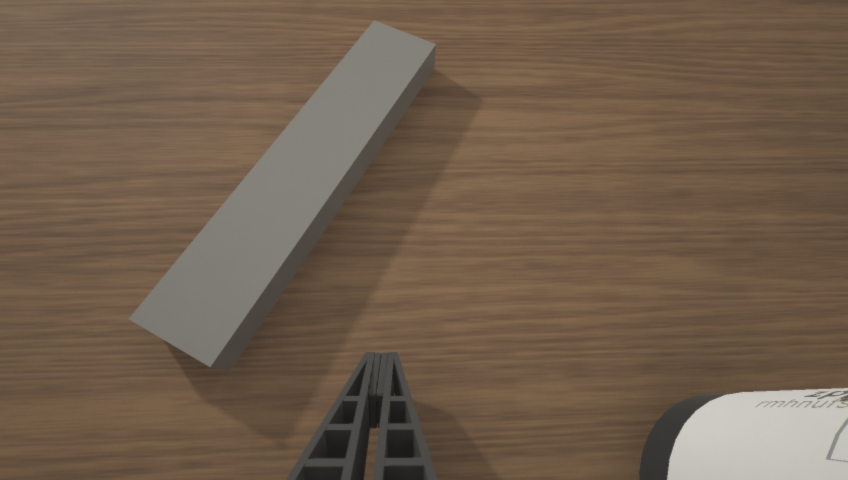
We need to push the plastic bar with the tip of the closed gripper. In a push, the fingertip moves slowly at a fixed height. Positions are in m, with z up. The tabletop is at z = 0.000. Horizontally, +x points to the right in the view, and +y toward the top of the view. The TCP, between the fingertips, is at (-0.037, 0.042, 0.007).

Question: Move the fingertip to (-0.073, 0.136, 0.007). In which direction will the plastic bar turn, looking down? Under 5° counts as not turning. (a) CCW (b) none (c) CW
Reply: b
